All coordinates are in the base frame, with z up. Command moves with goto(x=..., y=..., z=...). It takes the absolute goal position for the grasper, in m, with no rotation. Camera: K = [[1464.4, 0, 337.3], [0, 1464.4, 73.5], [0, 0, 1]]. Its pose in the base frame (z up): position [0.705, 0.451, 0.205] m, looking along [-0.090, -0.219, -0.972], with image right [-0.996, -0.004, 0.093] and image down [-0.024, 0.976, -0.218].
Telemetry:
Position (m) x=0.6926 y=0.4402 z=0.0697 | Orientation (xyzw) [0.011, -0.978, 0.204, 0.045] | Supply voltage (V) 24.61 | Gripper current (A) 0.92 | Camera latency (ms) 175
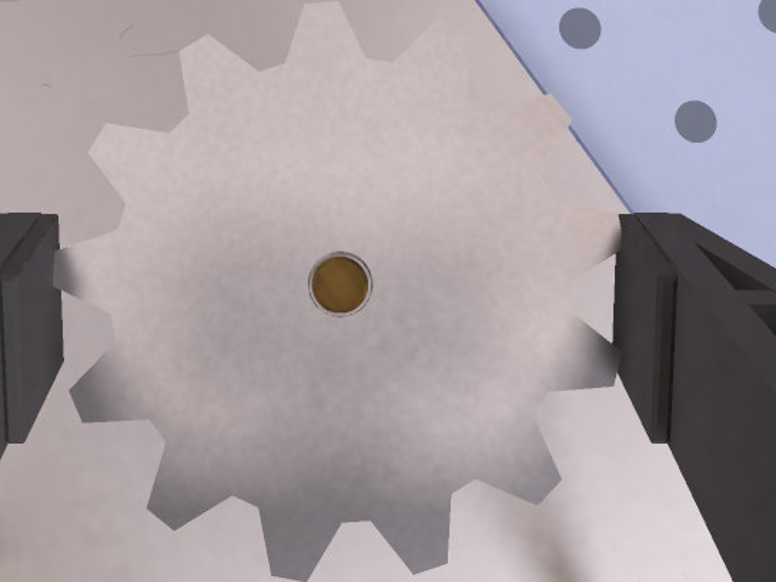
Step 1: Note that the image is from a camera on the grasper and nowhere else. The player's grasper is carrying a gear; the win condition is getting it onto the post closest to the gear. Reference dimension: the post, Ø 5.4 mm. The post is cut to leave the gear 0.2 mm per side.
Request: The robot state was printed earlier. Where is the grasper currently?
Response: x=0.6926 y=0.4402 z=0.0697
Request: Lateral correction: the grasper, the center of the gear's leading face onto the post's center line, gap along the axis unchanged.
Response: goto(x=0.6926, y=0.4402, z=0.0697)
